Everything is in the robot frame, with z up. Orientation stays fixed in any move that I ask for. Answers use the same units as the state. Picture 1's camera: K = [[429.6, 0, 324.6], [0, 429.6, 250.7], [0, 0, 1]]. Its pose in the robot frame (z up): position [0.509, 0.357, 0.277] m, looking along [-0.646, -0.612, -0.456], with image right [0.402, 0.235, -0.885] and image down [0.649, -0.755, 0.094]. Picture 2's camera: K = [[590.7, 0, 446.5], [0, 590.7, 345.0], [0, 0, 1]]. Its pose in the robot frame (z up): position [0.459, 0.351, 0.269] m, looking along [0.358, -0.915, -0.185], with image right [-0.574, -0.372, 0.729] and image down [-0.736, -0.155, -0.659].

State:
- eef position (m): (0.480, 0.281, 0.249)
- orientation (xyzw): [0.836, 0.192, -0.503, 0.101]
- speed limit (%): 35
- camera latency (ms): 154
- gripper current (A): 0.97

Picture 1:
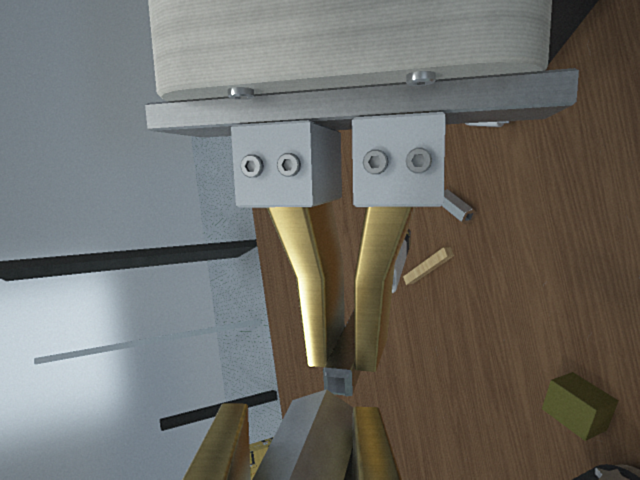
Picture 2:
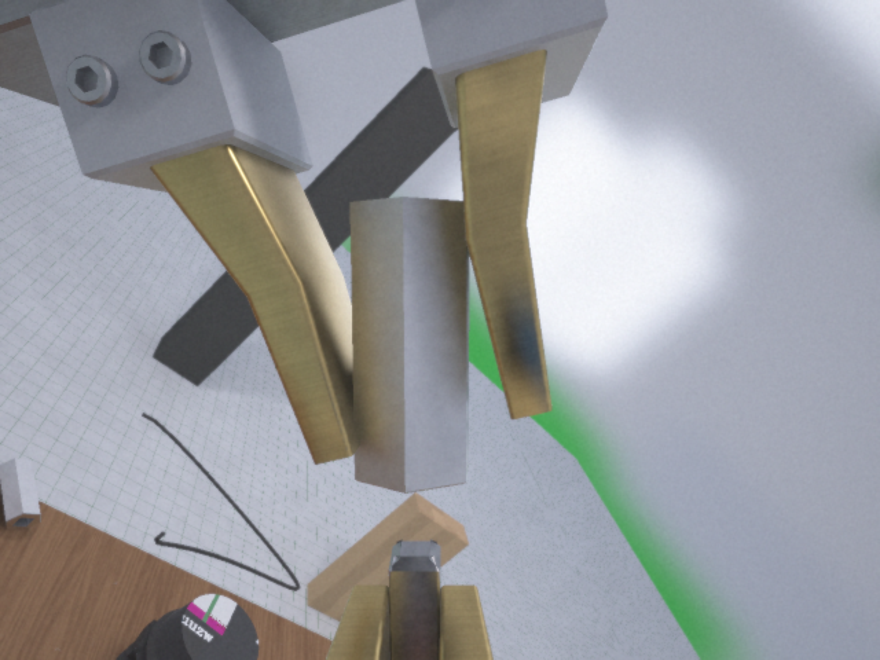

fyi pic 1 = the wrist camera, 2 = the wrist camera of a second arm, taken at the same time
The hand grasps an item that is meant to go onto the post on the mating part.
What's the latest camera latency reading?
154 ms
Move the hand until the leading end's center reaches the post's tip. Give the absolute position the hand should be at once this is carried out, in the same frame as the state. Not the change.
(0.473, 0.280, 0.243)
